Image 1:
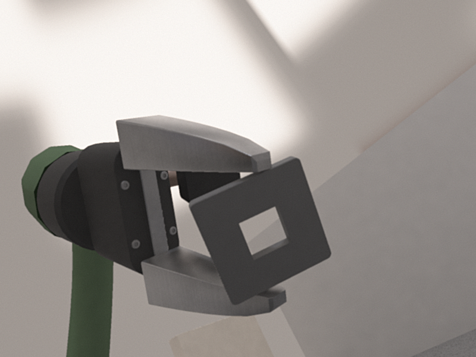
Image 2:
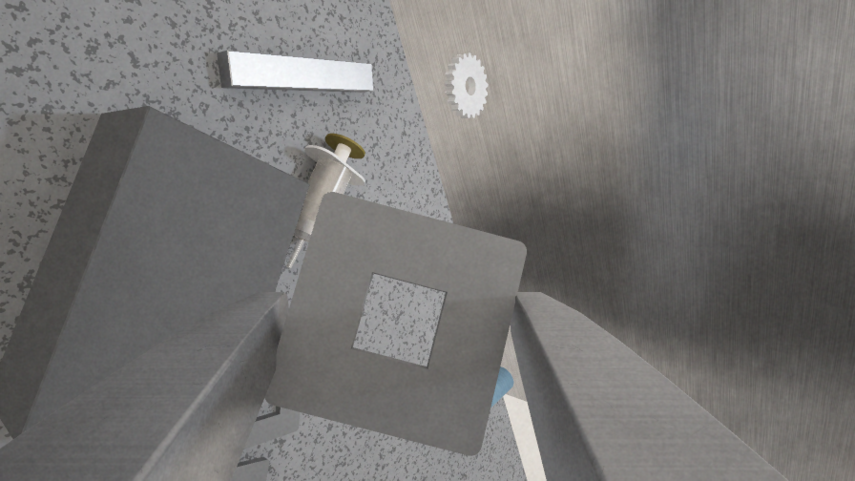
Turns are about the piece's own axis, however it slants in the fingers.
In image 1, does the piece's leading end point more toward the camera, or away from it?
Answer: Toward
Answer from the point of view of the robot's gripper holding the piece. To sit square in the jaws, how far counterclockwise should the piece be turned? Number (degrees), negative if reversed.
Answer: 15
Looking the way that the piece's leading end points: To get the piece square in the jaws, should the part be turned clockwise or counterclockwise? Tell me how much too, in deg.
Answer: Counterclockwise, 15°
